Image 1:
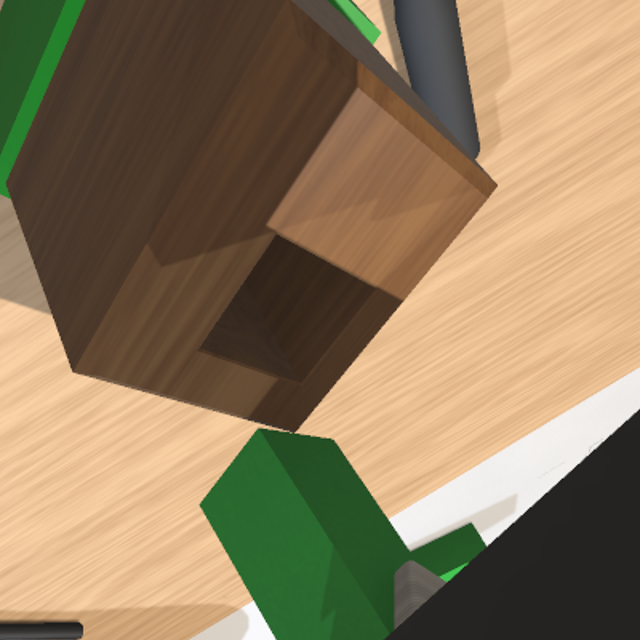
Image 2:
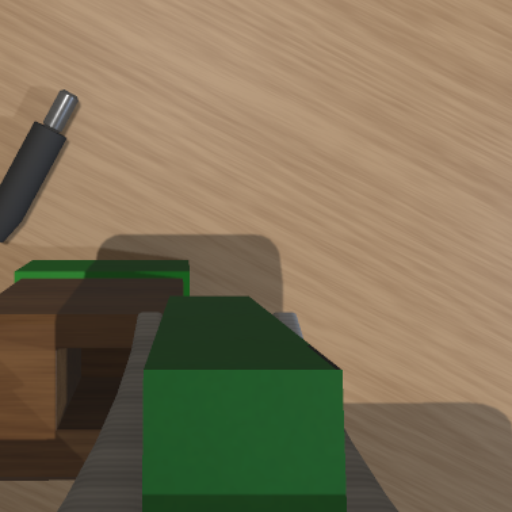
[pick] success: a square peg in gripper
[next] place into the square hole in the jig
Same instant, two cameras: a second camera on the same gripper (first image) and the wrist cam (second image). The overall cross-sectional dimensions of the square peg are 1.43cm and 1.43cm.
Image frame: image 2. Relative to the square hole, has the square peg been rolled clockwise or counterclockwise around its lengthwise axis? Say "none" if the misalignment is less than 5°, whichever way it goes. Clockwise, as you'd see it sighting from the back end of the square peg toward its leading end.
none

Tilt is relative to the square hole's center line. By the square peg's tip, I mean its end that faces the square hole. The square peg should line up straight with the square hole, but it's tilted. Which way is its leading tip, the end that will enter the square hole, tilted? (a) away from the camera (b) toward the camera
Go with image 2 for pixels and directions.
a

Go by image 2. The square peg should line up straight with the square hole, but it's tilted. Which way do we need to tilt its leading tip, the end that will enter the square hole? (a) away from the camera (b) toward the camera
b
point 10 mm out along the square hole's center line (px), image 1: (326, 380)
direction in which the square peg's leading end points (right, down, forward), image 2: [0.00, 0.13, 0.99]

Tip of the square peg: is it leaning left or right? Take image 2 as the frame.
Right.

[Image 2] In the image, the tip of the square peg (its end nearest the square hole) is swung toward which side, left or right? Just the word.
right
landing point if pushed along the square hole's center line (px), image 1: (262, 459)
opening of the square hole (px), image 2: (97, 389)
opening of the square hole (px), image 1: (290, 318)
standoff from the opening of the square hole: 2.2 mm
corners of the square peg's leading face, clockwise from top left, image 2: (169, 295), (248, 295), (249, 377), (169, 377)
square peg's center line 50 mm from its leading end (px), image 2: (228, 412)
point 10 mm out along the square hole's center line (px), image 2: (89, 411)
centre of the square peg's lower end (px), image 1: (268, 471)

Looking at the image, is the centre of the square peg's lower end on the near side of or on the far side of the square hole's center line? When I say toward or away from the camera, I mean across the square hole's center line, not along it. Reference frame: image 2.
near side

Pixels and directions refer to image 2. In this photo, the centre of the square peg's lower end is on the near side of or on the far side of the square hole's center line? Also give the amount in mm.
near side, 13.0 mm
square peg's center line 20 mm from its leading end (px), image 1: (342, 590)
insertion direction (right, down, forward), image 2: [-0.01, -0.01, 1.00]
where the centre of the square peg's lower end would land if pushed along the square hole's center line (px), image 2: (208, 332)
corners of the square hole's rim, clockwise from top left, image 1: (277, 235), (377, 289), (301, 384), (200, 349)
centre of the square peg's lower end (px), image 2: (209, 336)
